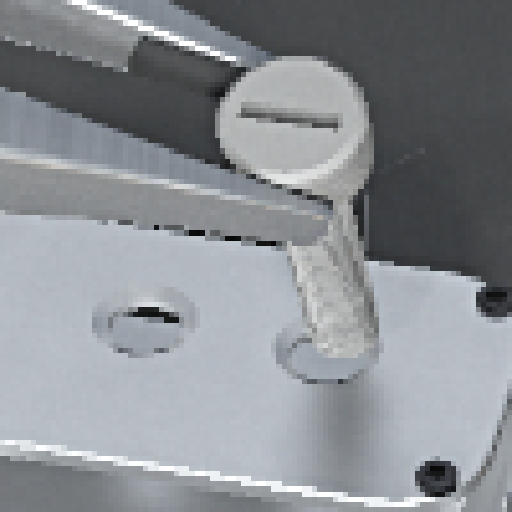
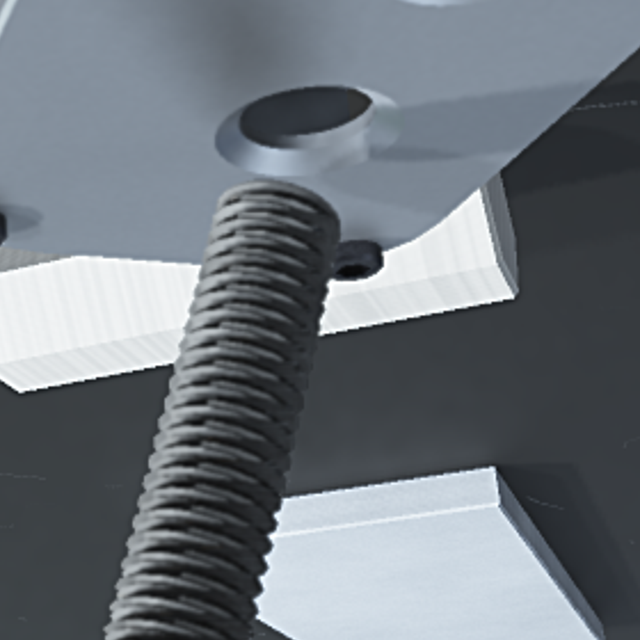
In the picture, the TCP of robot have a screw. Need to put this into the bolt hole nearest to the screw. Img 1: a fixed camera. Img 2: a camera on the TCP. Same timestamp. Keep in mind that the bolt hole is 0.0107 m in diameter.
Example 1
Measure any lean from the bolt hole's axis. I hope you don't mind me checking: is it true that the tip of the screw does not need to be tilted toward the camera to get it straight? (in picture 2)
No

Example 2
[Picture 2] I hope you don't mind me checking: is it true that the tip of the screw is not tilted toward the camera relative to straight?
Yes

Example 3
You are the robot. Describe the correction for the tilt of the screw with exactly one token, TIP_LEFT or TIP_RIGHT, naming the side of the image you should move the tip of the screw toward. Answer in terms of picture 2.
TIP_LEFT

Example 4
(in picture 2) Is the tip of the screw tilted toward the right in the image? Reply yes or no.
yes
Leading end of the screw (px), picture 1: [344, 328]
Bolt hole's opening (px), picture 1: [327, 347]
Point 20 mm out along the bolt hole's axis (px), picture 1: [321, 237]
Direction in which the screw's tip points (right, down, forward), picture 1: [0.18, 0.56, 0.81]
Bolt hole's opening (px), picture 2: [308, 133]
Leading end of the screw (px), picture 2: [280, 213]
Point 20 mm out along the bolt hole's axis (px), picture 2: [337, 375]
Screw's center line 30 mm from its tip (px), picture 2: [193, 572]
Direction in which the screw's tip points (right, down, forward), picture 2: [0.27, -0.84, 0.48]
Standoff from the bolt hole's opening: 5.7 mm
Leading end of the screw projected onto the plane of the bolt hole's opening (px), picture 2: [273, 148]
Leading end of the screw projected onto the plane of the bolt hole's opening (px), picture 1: [345, 359]
